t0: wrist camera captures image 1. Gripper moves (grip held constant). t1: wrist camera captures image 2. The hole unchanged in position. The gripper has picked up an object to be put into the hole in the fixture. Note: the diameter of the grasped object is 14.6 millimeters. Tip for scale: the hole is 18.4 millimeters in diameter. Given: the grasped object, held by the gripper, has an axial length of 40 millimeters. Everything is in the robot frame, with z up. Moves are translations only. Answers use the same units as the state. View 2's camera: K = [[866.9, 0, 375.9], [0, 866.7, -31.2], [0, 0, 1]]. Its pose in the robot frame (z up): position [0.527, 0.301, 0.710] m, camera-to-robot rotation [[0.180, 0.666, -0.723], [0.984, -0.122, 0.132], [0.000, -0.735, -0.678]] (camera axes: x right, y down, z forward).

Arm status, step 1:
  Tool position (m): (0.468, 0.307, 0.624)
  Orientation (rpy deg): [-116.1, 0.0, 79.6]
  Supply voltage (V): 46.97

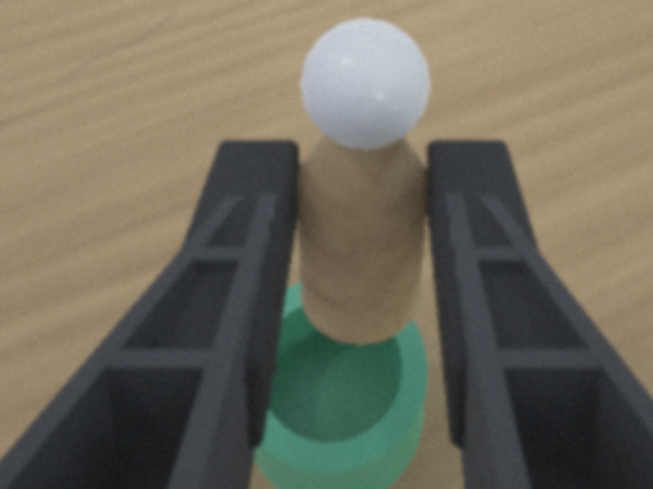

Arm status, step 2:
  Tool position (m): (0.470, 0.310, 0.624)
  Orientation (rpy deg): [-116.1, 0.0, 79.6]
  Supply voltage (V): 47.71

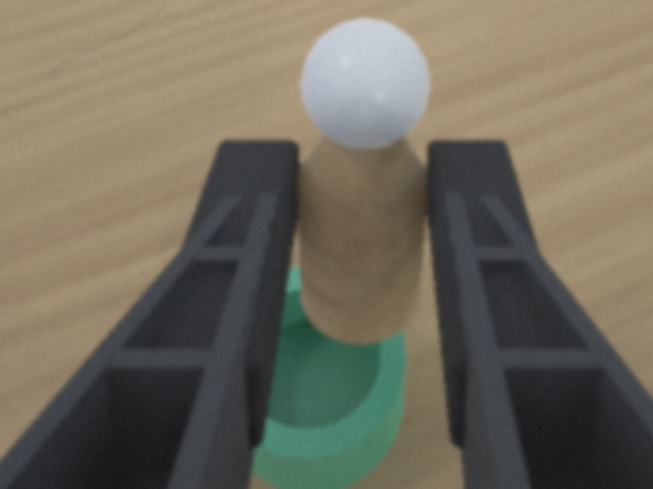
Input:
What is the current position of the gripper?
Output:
(0.470, 0.310, 0.624)
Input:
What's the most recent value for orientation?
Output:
[-116.1, 0.0, 79.6]
